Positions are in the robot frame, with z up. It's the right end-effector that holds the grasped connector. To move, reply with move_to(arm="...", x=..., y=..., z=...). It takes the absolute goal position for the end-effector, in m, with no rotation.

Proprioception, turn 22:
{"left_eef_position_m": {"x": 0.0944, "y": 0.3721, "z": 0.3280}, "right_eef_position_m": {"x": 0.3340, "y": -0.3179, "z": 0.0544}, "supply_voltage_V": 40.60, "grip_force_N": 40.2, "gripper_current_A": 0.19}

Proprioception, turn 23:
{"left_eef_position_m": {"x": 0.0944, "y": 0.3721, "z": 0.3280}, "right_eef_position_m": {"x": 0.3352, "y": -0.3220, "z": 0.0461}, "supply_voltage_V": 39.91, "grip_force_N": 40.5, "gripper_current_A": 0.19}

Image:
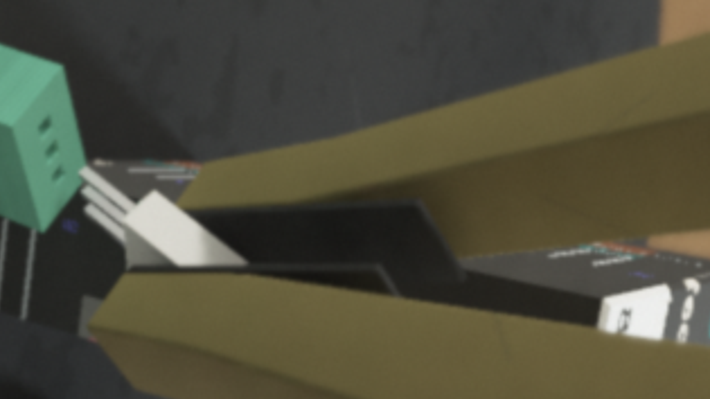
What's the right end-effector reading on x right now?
0.3352 m
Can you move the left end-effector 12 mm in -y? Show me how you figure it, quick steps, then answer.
Now at {"x": 0.0944, "y": 0.3721, "z": 0.3280}
Move by {"x": 0.0000, "y": -0.0120, "z": 0.0000}
x: 0.0944 + 0.0000 = 0.0944
y: 0.3721 - 0.0120 = 0.3601
z: 0.3280 + 0.0000 = 0.3280
So: move_to(arm="left", x=0.0944, y=0.3601, z=0.3280)
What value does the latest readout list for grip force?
40.5 N
